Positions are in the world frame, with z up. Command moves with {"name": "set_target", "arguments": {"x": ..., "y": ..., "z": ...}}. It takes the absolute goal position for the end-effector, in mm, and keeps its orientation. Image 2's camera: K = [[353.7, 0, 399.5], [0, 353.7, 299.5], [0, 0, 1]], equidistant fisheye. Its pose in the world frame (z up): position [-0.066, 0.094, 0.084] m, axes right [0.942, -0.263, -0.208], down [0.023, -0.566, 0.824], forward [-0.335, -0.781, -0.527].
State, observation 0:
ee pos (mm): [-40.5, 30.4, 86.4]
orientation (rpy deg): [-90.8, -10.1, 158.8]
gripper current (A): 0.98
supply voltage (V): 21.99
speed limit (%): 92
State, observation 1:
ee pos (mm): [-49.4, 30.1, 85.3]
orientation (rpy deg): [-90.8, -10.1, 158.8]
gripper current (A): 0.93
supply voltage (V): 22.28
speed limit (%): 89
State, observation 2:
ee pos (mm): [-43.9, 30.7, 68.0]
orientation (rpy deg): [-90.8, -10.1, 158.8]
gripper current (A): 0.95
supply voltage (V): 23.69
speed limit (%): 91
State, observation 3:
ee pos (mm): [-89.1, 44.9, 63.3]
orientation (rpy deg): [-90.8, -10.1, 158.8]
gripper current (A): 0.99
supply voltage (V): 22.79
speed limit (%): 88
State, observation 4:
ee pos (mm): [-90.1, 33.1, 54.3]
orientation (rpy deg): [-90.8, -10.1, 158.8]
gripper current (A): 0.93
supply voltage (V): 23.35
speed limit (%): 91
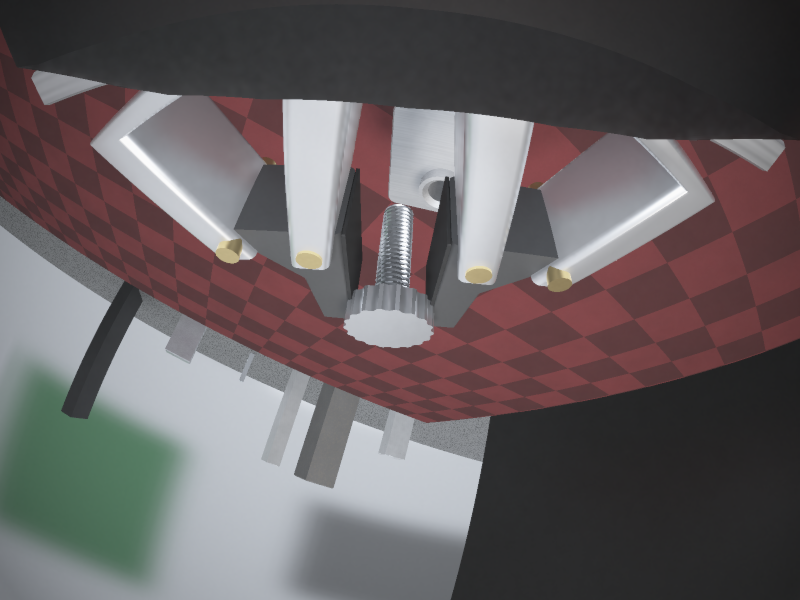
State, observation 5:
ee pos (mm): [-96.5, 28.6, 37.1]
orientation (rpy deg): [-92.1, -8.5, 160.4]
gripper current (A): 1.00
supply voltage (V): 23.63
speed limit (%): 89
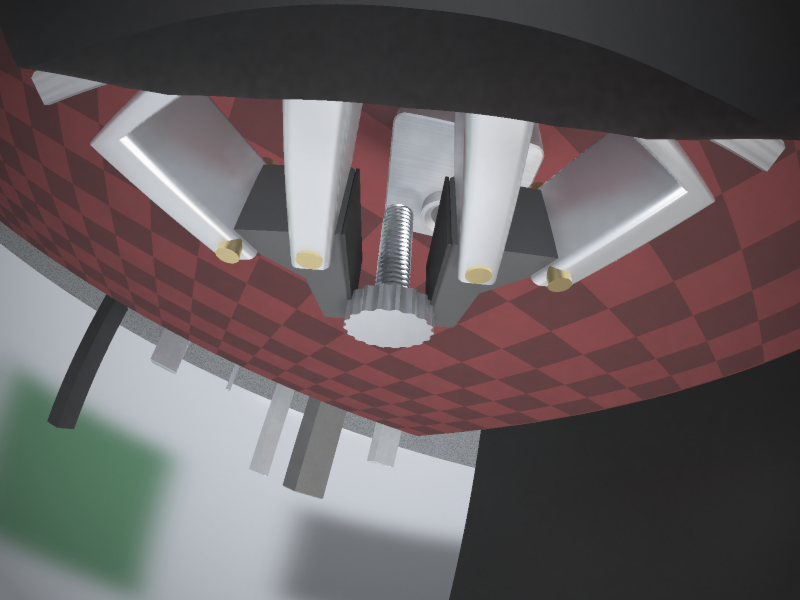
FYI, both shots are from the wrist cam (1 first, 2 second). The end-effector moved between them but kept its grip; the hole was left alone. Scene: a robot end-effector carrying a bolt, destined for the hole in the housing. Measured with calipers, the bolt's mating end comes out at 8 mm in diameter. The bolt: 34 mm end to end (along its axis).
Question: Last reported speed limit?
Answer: 89%
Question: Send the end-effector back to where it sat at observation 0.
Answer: {"name": "set_target", "arguments": {"x": -40.5, "y": 30.4, "z": 86.4}}
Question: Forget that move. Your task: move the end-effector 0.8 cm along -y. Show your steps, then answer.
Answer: Now at [-96.5, 28.6, 37.1]
Move by [0.0, -8.0, 0.0]
x: -96.5 + 0.0 = -96.5
y: 28.6 - 8.0 = 20.6
z: 37.1 + 0.0 = 37.1
Answer: {"name": "set_target", "arguments": {"x": -96.5, "y": 20.6, "z": 37.1}}
